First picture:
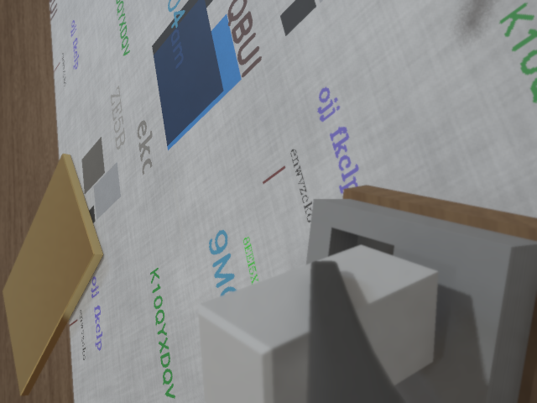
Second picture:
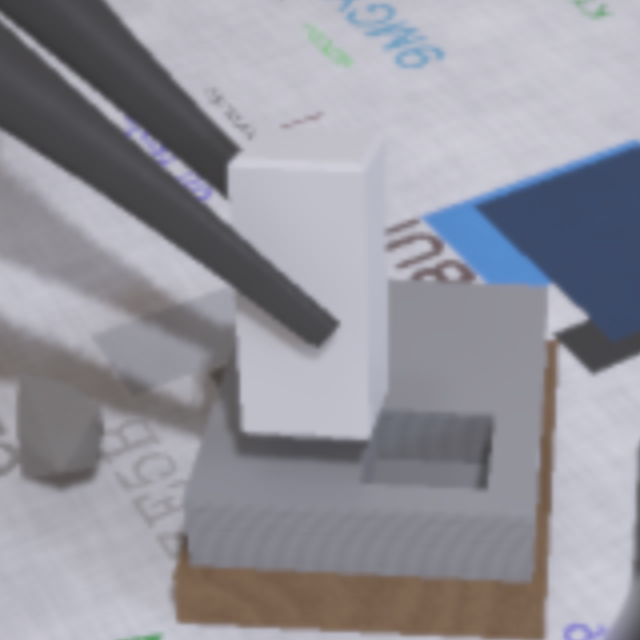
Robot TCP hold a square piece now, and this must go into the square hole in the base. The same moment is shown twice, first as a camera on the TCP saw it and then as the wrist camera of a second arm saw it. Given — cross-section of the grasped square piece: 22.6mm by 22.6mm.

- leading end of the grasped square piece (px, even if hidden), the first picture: (398, 299)
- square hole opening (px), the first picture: (356, 276)
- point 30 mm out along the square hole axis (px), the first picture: (272, 287)
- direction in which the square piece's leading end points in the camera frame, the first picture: [0.77, -0.20, 0.60]
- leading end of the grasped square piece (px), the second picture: (318, 414)
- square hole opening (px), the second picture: (429, 448)
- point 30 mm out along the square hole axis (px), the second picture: (427, 310)
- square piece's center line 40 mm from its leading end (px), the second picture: (310, 201)
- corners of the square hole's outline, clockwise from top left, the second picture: (374, 409), (494, 414), (487, 489), (359, 483)
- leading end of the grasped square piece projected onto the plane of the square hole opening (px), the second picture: (320, 444)
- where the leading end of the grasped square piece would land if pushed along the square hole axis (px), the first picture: (416, 296)
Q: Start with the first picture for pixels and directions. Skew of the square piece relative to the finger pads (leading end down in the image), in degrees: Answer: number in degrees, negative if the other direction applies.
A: 0
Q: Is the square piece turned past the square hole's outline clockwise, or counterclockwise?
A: clockwise
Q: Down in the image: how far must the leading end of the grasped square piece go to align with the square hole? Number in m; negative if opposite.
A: -0.0075
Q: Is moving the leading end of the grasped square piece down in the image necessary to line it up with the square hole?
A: no
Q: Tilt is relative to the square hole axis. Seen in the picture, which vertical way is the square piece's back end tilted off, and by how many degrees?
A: Down, 11°
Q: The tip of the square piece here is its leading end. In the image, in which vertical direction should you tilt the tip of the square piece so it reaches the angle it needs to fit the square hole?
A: Down
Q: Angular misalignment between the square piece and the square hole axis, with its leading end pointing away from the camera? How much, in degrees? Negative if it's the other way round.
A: -4
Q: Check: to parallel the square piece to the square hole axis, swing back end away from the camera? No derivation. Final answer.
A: no
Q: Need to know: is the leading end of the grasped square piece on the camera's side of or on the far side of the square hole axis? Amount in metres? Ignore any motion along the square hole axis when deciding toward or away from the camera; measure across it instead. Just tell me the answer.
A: camera's side, 0.0188 m
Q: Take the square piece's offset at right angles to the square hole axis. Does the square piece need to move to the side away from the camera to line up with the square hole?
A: Yes
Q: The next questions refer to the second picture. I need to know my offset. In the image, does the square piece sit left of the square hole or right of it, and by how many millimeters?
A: Left of it, 20.1 mm
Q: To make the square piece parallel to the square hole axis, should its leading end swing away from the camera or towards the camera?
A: away
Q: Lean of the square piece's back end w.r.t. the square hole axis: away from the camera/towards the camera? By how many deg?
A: away, 11°
